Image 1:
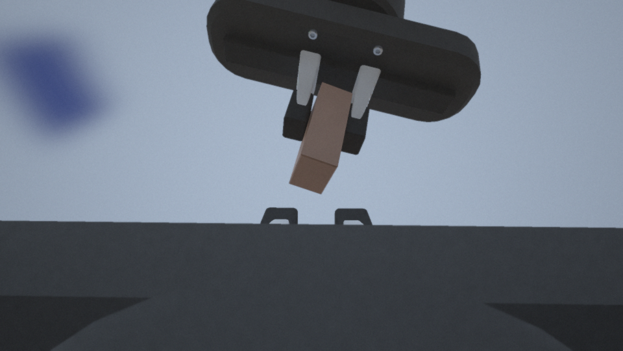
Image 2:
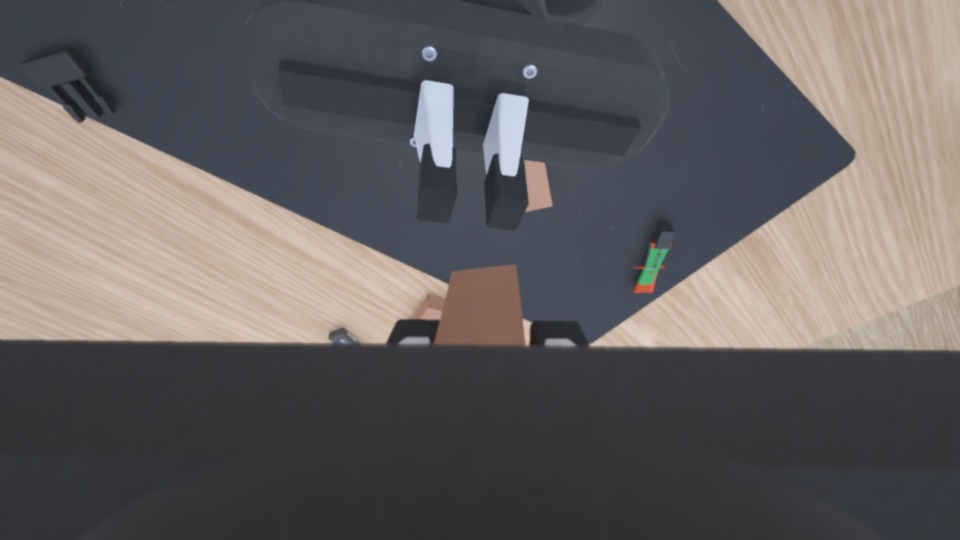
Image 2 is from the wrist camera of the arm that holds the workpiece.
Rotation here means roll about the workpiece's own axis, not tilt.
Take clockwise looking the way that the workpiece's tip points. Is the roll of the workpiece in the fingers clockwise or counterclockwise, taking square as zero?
counterclockwise
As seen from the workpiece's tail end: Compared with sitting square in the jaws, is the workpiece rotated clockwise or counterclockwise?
counterclockwise
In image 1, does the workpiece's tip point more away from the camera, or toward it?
toward
